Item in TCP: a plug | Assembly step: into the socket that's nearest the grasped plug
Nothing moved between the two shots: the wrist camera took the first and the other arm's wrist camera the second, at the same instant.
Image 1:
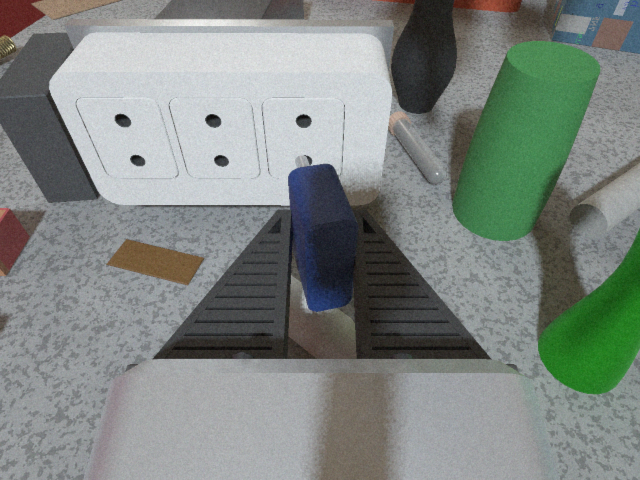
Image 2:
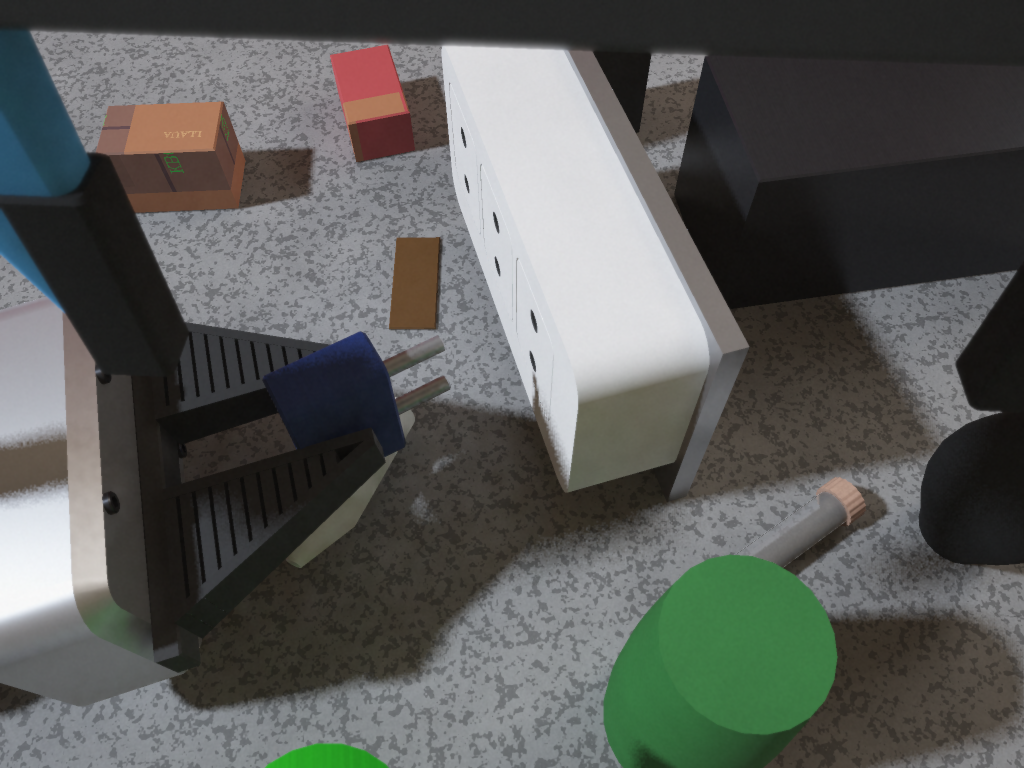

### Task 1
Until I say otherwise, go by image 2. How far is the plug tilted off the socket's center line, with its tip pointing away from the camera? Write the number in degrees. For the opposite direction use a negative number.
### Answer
7.4
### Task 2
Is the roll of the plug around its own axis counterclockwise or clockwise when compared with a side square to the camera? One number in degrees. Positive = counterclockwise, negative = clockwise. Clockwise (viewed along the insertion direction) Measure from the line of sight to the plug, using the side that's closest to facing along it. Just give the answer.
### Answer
31.0
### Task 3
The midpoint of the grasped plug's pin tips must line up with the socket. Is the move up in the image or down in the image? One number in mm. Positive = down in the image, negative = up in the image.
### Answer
0.4
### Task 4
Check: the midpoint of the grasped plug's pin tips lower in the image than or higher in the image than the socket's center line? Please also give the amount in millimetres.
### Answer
higher, 0.4 mm
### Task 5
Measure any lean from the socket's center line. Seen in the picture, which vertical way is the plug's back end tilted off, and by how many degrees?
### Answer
Down, 11.6°
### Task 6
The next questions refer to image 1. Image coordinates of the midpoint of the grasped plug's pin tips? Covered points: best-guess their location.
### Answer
(301, 180)
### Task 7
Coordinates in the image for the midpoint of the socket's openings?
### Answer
(304, 141)
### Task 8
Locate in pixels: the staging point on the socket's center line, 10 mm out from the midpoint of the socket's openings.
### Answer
(303, 157)
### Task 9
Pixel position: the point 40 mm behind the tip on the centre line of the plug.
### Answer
(329, 264)
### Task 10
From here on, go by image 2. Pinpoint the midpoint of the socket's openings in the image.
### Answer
(533, 342)
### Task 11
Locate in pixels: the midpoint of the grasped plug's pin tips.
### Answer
(445, 362)
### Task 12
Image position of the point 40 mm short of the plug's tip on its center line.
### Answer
(302, 432)
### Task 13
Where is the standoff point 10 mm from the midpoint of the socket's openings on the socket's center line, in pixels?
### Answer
(496, 351)
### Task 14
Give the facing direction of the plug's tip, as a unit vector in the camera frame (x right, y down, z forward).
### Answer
[0.86, -0.44, 0.27]
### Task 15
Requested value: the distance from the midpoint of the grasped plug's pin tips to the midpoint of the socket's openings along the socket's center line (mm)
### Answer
23.8 mm
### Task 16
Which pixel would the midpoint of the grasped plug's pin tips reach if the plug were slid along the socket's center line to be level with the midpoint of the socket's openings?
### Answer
(532, 340)
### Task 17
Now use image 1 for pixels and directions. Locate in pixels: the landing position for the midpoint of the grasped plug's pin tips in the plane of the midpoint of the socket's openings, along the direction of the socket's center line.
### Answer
(303, 141)
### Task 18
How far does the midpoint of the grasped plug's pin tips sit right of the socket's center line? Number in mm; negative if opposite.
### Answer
-0.4
